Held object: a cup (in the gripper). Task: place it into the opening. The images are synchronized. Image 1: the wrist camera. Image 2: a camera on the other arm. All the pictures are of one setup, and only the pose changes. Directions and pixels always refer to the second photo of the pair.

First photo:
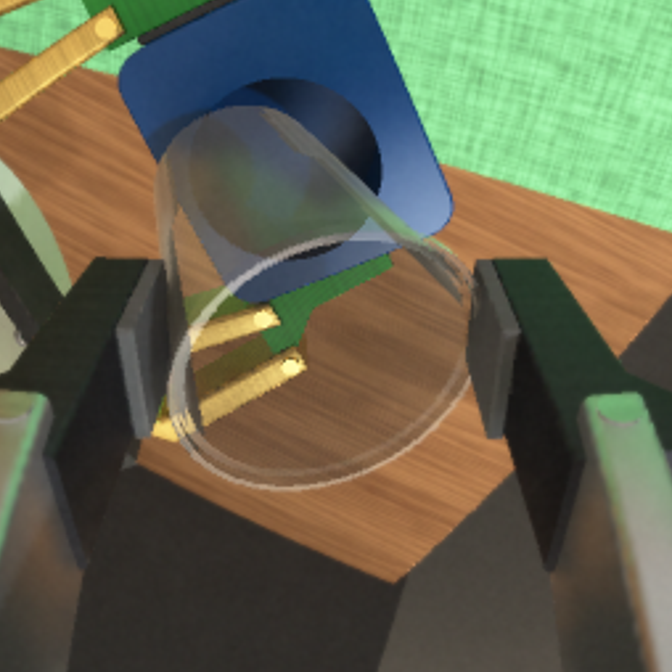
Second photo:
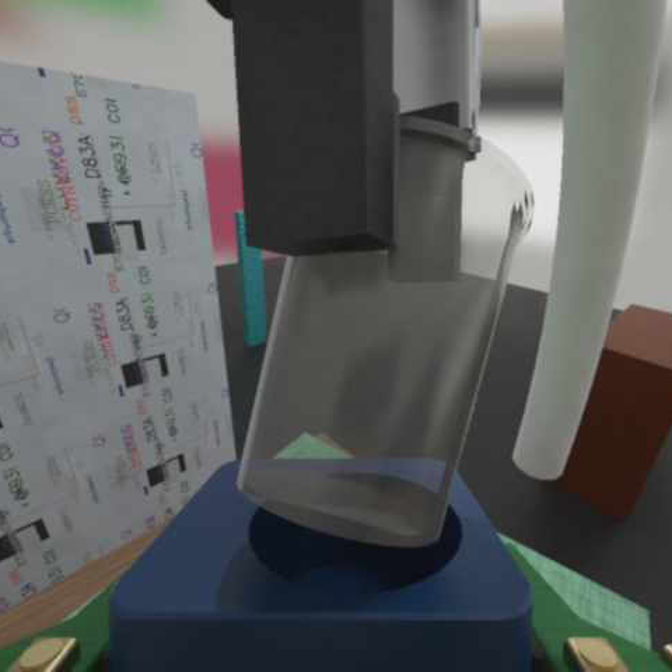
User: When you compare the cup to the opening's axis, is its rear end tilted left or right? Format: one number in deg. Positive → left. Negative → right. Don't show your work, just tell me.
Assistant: -14

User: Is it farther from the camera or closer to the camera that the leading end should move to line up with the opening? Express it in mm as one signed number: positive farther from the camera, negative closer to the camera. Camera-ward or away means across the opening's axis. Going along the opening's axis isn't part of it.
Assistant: 7.8

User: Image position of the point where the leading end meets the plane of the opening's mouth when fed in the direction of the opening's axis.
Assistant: [338, 541]

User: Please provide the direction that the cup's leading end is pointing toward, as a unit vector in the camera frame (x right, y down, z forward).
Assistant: [-0.24, 0.95, -0.19]

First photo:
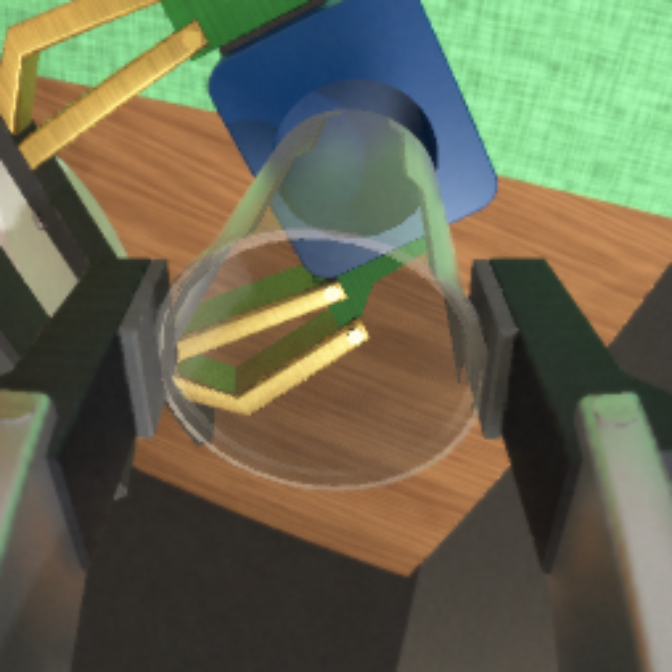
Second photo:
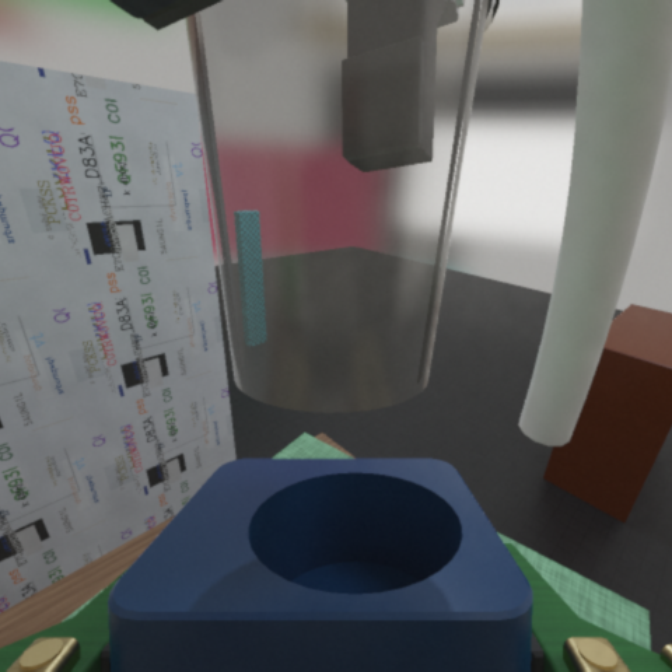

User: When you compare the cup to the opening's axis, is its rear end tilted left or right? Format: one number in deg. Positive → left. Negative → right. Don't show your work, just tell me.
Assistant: -1

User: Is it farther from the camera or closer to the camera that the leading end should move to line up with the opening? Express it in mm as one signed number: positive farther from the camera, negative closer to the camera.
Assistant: 1.6

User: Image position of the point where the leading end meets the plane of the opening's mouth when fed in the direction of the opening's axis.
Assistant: [333, 521]

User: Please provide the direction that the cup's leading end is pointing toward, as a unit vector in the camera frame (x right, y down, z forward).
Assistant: [-0.03, 0.97, 0.24]

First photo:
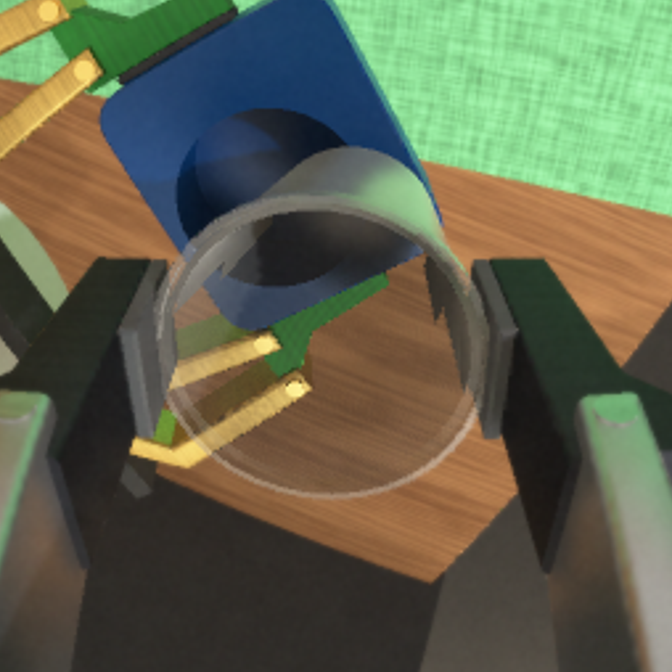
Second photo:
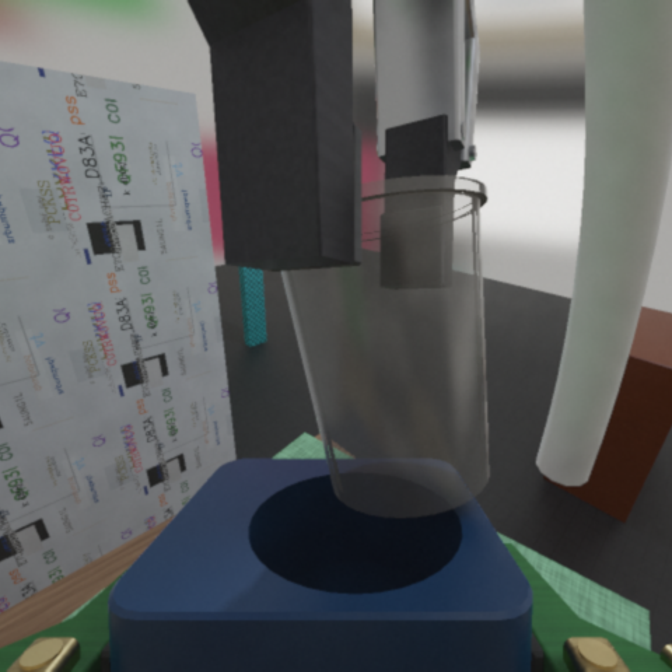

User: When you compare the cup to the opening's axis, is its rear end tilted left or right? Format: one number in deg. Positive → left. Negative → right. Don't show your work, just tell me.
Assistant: 8

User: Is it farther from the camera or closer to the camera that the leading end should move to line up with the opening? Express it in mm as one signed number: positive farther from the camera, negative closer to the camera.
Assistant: -13.2

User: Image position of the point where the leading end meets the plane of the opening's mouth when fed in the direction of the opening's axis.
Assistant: [408, 486]

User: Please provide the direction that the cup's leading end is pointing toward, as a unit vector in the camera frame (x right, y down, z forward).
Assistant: [0.14, 0.98, 0.10]

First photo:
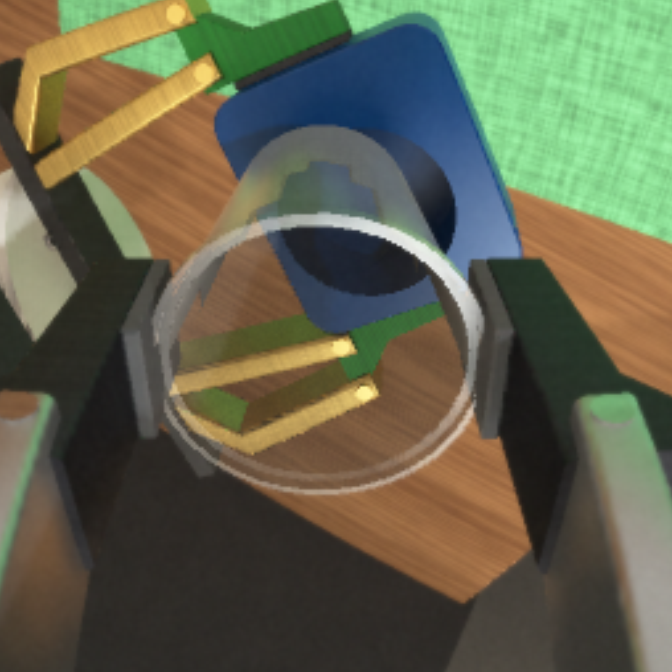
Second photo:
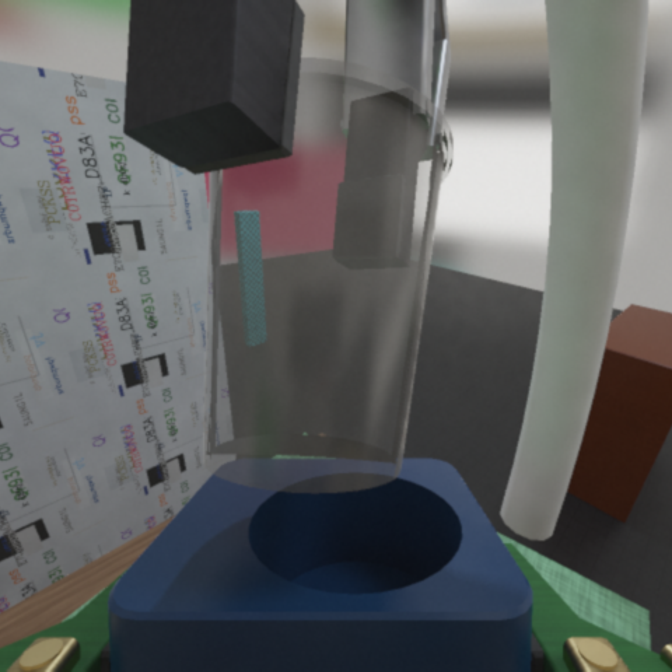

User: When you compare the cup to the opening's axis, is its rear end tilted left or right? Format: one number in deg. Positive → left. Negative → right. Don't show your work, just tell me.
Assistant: -5

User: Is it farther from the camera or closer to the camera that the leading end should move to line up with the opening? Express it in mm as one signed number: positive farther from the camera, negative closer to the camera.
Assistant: 3.2

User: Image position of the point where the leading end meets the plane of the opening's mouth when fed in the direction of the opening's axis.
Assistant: [305, 528]

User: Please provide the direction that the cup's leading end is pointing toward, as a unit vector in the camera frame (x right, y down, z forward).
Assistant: [-0.08, 0.99, -0.07]

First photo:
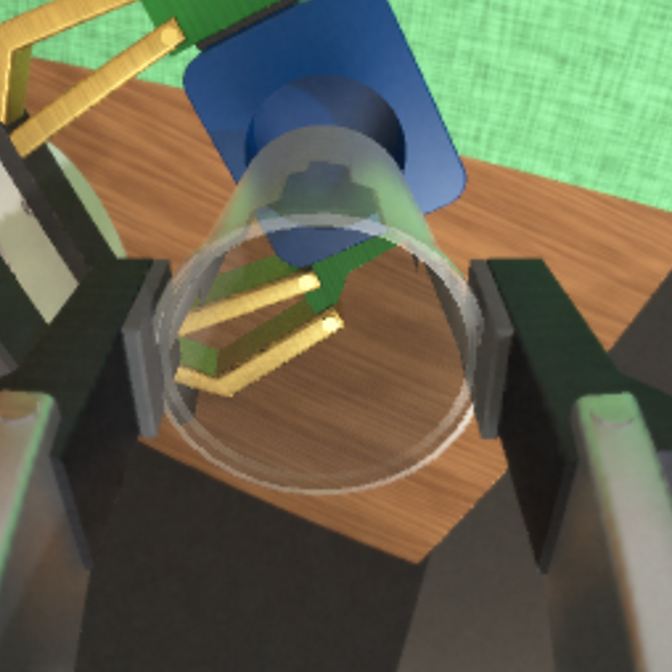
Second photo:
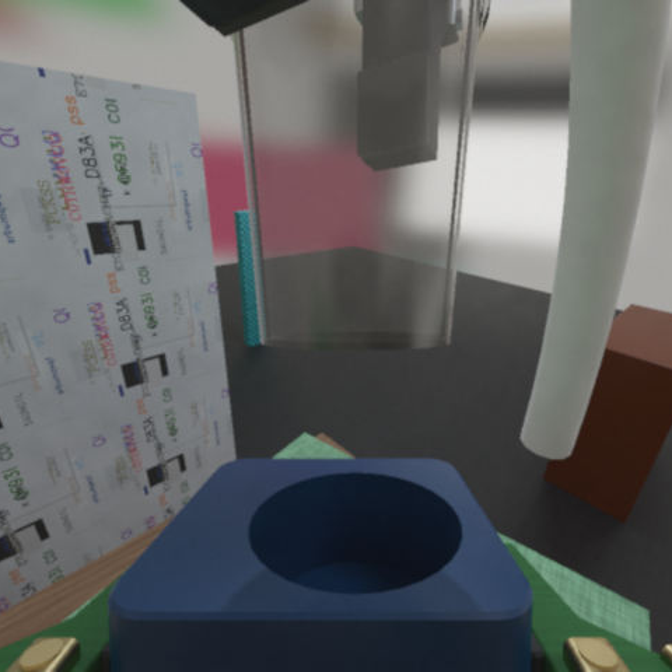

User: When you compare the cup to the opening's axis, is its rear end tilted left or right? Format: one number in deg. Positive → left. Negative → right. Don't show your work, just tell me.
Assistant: 0

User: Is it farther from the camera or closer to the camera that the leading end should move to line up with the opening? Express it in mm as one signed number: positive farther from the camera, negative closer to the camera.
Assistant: 0.0

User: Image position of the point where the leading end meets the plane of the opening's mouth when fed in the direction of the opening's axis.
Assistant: [355, 516]

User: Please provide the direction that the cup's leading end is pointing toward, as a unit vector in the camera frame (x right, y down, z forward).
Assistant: [0.00, 1.00, 0.06]

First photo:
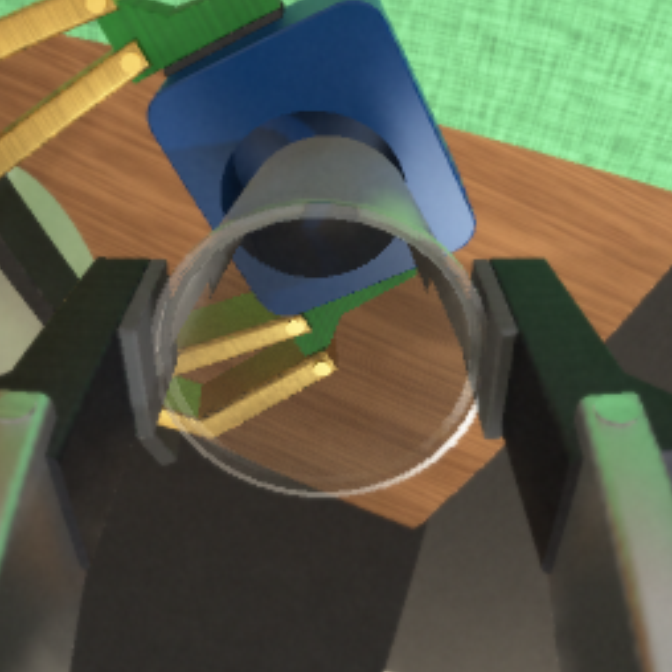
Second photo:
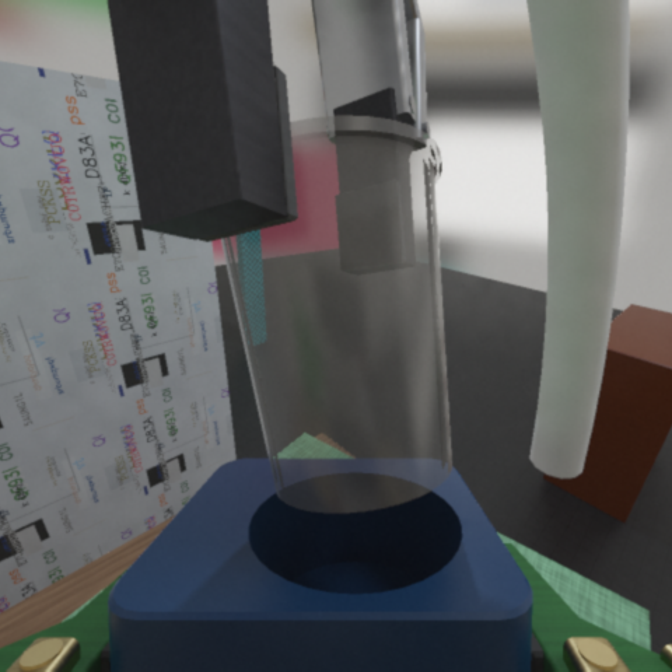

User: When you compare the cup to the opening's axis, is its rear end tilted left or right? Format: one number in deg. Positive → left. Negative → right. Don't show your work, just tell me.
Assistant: 8

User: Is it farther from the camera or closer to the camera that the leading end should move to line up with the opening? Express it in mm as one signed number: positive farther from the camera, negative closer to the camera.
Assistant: -2.7

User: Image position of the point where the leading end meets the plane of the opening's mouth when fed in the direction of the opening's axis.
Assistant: [363, 509]

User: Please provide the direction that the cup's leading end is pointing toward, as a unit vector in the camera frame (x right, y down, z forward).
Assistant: [0.14, 0.99, 0.01]
